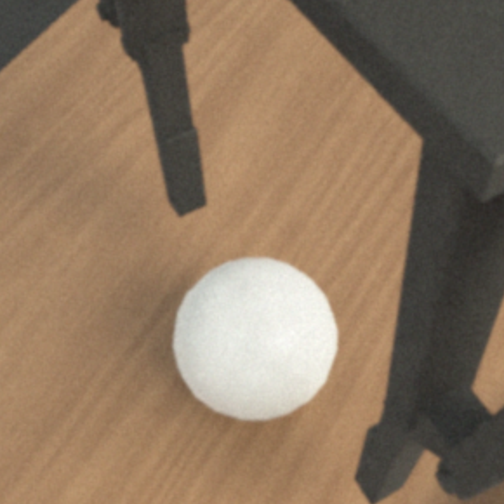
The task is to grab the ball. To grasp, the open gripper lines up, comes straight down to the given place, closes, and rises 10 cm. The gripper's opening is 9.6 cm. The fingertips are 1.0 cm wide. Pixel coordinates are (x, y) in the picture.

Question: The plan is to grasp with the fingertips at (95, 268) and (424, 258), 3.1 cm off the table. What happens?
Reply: It slips out as the fingers close.
